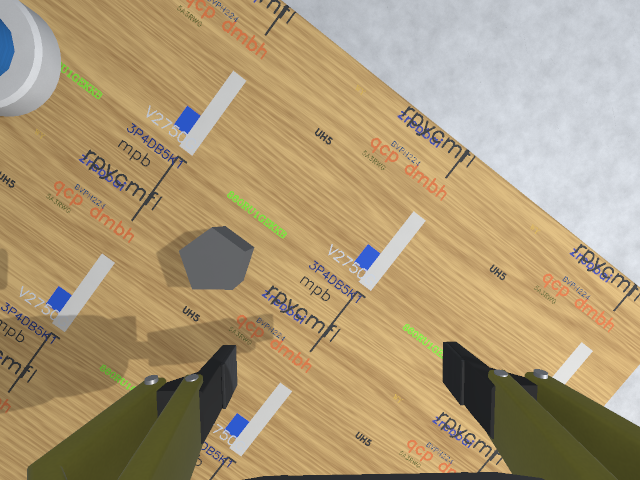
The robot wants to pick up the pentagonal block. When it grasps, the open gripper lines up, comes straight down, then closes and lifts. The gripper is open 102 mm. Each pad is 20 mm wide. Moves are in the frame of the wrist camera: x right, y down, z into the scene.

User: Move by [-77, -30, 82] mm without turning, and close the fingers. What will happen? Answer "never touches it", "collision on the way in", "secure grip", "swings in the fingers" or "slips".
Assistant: secure grip

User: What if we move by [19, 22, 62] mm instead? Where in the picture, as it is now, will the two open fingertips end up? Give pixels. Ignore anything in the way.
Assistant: [288, 360] and [434, 358]

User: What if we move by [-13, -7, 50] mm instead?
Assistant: [238, 322] and [392, 320]

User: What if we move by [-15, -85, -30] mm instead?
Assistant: [179, 181] and [435, 178]

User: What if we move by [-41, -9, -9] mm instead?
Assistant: [144, 354] and [362, 350]
